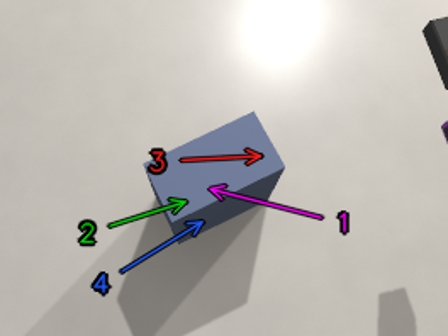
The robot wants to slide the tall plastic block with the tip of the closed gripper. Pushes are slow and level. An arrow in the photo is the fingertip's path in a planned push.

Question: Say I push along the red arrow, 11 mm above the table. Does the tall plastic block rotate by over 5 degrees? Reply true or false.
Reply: true
